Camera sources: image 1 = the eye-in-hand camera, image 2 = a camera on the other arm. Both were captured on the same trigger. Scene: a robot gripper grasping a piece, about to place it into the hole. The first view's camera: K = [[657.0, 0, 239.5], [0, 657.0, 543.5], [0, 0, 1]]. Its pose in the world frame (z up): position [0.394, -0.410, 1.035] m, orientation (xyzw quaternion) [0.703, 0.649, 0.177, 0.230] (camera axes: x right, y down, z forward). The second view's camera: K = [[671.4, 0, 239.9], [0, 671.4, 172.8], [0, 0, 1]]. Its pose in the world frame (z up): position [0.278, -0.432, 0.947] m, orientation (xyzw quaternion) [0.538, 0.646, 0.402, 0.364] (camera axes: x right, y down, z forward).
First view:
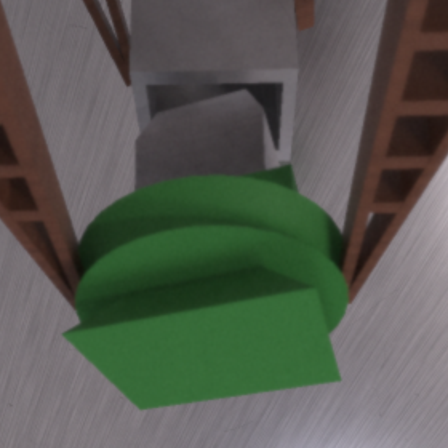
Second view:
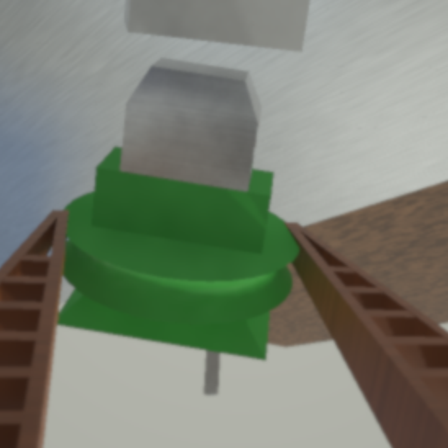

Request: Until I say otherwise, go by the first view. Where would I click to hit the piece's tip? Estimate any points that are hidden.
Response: (208, 122)
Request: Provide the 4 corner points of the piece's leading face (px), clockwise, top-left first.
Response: (157, 112), (245, 89), (258, 131), (175, 151)
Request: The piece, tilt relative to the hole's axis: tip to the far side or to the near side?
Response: near side
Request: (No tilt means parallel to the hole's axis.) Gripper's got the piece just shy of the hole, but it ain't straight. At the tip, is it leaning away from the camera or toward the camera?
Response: Toward
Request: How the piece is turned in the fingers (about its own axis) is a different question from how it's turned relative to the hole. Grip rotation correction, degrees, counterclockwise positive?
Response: -16°
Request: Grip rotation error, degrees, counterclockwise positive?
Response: +16°
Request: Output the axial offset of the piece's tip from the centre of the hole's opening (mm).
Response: 6.4
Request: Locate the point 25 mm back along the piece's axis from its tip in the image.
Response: (210, 224)
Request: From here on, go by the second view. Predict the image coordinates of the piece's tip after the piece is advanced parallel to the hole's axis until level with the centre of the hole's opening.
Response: (205, 37)
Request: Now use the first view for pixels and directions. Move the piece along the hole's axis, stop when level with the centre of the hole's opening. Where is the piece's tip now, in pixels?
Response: (208, 98)
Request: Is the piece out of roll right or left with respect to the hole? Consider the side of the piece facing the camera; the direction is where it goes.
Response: left
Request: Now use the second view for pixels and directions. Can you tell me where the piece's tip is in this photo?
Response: (201, 68)
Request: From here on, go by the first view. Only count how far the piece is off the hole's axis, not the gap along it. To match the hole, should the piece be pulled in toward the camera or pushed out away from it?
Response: Pushed out
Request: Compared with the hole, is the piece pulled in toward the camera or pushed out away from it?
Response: Pulled in
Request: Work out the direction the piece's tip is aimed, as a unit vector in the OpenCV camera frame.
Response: [-0.02, -0.98, 0.22]
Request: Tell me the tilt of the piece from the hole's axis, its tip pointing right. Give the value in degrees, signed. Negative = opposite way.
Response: 0
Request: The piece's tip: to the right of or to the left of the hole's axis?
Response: left
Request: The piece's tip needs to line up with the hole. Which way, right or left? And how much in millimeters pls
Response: 1.6 mm right
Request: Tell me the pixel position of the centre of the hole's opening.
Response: (215, 119)
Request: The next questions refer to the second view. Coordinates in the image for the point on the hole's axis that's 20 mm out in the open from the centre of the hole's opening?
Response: (197, 127)
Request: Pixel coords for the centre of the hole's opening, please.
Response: (208, 35)
